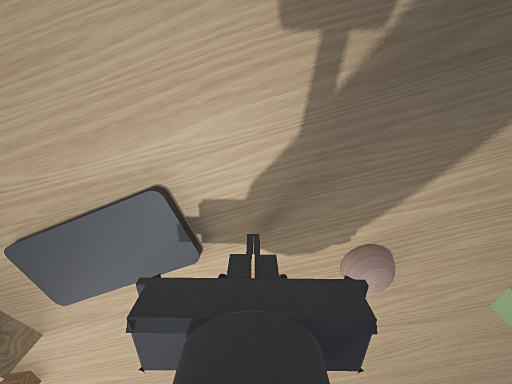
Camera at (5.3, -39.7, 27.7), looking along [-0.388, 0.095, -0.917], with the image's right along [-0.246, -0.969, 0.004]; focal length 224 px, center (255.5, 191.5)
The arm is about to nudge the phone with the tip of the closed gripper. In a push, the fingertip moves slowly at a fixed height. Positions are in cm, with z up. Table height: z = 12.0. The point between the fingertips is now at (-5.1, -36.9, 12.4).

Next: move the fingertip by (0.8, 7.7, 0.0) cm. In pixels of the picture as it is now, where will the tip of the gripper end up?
(161, 250)

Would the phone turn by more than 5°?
No.

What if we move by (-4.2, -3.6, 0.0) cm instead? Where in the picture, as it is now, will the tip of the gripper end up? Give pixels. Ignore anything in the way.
(304, 268)

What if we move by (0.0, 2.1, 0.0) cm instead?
(228, 243)
